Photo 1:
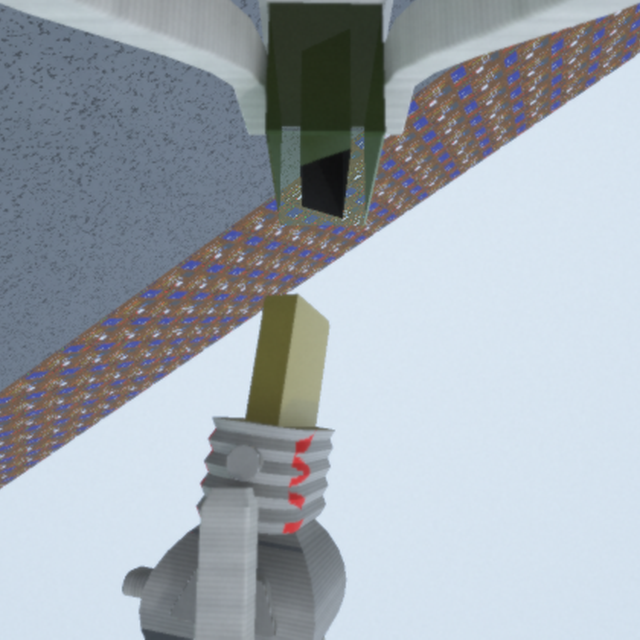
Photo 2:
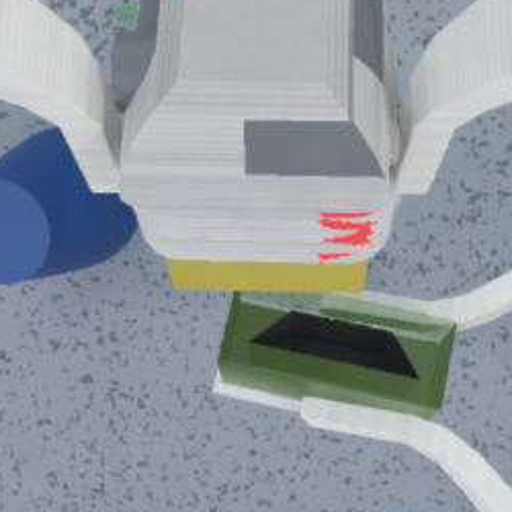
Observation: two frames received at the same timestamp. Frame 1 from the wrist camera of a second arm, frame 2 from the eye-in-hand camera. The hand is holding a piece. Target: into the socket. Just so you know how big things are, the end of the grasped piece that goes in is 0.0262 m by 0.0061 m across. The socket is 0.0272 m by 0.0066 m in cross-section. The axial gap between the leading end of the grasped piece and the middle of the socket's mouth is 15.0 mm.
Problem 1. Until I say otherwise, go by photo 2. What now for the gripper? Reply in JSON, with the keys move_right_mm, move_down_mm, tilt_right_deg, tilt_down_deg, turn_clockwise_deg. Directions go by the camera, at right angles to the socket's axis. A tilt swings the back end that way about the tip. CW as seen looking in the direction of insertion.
{"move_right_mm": 10.6, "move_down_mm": 6.3, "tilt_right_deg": 2, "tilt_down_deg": 8, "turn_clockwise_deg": 11}
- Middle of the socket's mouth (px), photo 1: [323, 187]
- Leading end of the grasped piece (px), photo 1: [297, 306]
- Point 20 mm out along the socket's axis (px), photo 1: [323, 326]
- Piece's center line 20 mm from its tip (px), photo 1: [276, 441]
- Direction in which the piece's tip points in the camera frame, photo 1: [0.13, -0.96, 0.26]
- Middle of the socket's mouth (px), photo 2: [338, 340]
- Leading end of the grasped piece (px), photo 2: [269, 272]
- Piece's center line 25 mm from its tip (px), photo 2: [263, 179]
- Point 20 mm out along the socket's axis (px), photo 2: [348, 307]
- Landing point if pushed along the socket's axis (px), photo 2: [269, 300]
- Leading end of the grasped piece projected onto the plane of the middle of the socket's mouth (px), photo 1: [298, 214]
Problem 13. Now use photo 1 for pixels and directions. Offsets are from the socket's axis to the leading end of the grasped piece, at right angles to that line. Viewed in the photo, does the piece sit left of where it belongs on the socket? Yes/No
Yes
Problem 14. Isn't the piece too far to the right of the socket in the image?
No
